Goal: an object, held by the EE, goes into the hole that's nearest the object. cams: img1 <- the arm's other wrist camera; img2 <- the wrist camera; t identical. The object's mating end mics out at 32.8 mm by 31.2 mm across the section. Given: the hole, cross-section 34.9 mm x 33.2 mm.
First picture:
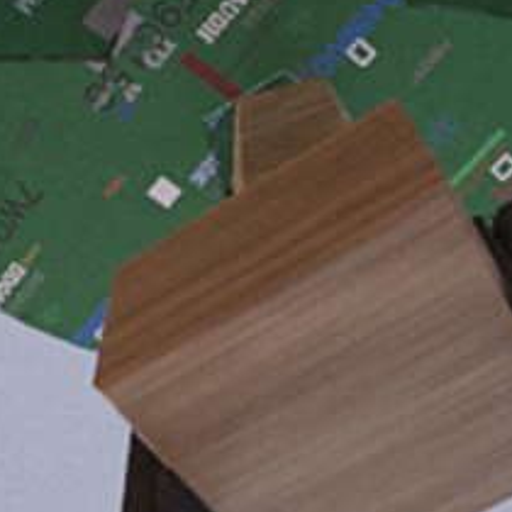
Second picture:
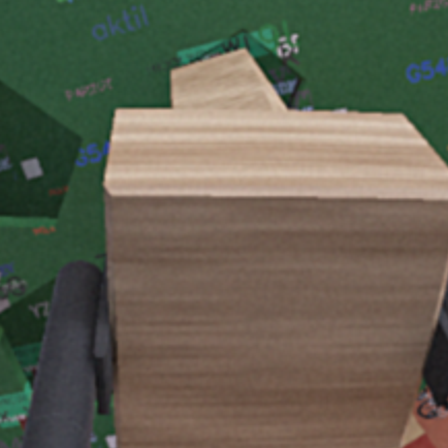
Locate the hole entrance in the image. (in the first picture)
(277, 147)
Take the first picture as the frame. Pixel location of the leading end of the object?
(295, 143)
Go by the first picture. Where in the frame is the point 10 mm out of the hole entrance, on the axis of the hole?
(282, 163)
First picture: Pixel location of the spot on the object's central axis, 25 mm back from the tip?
(306, 185)
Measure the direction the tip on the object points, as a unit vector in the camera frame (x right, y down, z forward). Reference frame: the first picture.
[0.00, -0.52, 0.85]
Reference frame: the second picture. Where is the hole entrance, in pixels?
(238, 97)
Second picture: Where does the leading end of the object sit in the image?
(222, 107)
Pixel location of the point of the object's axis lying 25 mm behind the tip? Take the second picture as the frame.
(231, 140)
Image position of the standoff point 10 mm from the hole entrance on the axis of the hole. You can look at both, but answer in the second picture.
(241, 107)
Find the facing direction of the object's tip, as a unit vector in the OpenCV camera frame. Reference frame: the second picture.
[0.00, -0.52, 0.85]
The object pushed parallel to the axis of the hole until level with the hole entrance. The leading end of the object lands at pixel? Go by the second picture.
(221, 100)
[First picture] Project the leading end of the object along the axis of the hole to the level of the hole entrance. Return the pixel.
(292, 133)
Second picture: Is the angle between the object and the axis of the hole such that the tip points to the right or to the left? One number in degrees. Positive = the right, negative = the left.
-1
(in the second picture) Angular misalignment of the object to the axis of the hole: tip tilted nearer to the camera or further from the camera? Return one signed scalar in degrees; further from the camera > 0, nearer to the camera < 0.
-2
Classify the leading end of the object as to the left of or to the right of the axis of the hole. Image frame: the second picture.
Left
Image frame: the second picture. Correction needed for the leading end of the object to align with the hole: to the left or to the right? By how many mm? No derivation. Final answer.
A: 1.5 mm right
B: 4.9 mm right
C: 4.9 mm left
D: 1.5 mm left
B
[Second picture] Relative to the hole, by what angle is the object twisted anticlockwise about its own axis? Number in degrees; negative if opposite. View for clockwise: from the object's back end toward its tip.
-16
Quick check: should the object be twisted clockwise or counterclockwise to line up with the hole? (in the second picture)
counterclockwise
